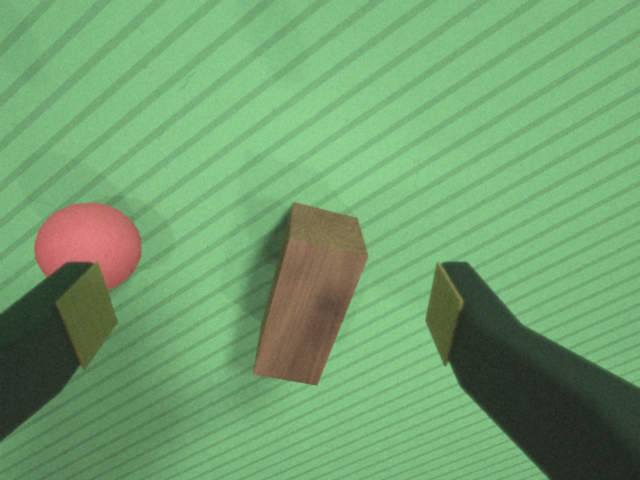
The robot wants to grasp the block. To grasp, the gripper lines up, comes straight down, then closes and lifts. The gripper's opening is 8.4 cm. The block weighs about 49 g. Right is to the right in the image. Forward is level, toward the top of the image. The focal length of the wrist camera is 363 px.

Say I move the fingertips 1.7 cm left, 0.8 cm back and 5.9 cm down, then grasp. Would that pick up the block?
No

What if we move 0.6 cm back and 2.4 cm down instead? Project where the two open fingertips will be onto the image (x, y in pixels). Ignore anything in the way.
(149, 265) and (406, 265)

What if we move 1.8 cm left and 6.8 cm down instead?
(143, 197) and (341, 198)
